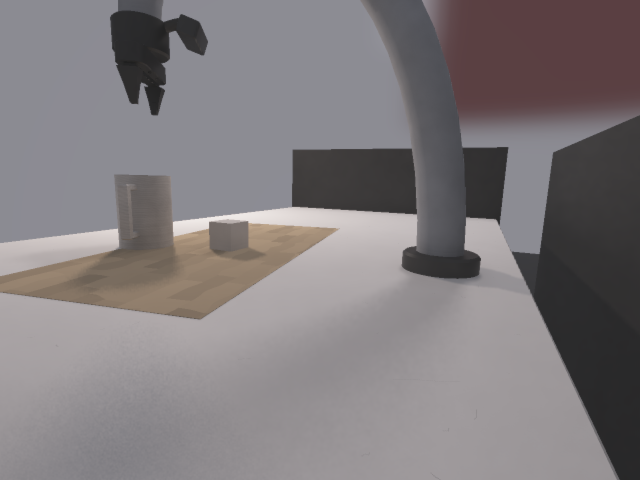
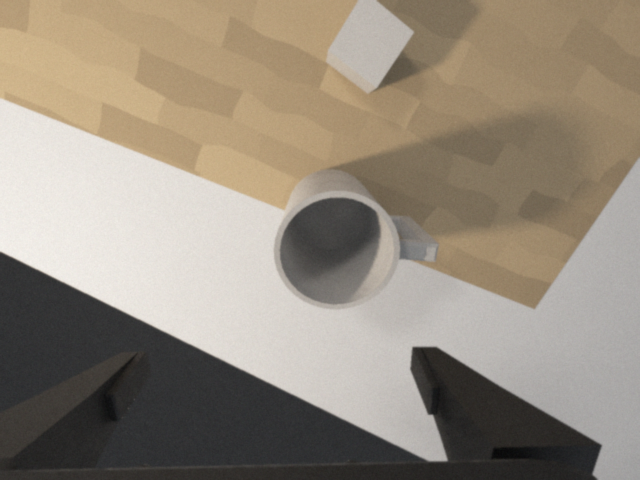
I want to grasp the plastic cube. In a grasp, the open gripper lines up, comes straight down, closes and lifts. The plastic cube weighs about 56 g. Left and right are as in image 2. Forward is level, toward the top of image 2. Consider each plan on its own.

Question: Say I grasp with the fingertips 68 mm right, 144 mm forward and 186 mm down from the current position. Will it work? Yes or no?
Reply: No

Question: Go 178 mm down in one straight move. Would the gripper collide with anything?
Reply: Yes.

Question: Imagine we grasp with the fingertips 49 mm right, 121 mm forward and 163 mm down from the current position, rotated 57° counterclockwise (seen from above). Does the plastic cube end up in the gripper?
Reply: Yes.

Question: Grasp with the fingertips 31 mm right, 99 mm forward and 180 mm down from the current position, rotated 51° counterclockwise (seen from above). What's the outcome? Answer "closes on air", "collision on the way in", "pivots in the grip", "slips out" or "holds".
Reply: collision on the way in

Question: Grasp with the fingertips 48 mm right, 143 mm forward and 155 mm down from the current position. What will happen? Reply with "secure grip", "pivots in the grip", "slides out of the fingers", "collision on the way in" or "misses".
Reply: misses

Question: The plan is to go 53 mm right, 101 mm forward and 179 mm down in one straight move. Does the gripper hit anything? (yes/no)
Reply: no

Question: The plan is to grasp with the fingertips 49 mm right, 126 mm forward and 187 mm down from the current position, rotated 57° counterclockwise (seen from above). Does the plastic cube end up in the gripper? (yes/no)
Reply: yes

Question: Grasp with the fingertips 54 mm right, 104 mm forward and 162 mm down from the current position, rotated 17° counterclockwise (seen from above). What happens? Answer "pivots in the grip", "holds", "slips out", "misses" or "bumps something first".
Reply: slips out

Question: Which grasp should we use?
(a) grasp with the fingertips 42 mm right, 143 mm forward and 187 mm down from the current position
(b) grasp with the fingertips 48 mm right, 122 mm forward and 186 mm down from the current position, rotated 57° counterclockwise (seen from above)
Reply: (b)

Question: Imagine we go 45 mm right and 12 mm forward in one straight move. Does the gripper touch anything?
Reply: No
